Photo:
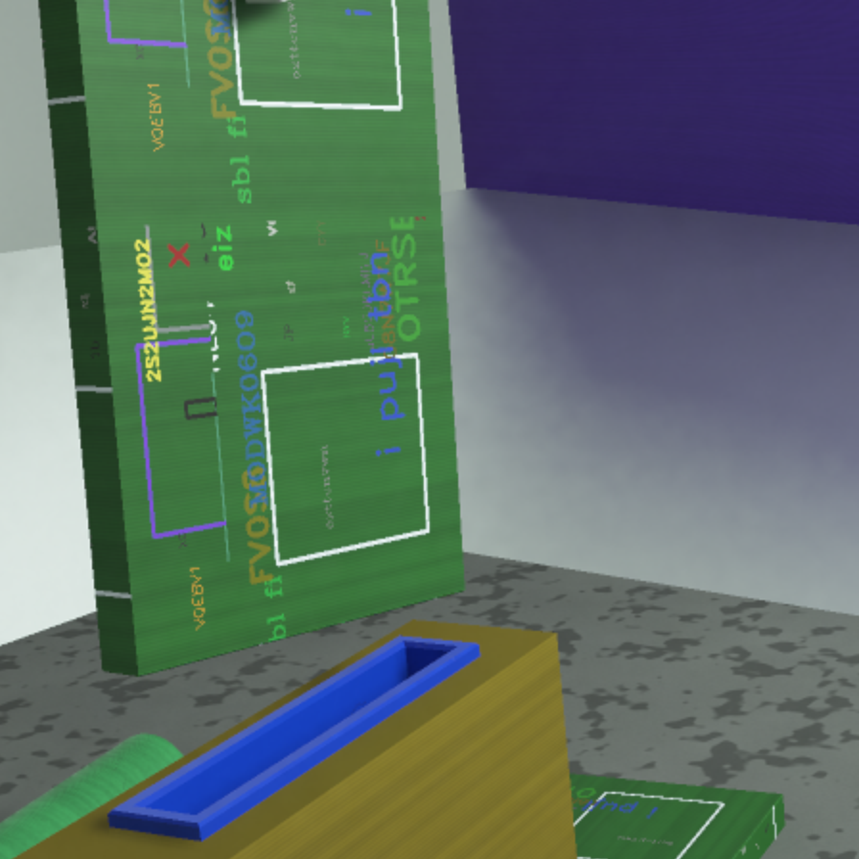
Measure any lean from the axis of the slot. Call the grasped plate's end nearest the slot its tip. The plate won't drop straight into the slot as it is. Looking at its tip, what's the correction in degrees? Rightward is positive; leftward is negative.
+3°
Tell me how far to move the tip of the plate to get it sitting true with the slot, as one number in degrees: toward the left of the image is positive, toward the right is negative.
-3°
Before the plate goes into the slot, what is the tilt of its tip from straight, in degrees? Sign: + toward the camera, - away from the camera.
+7°
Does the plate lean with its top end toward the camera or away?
away
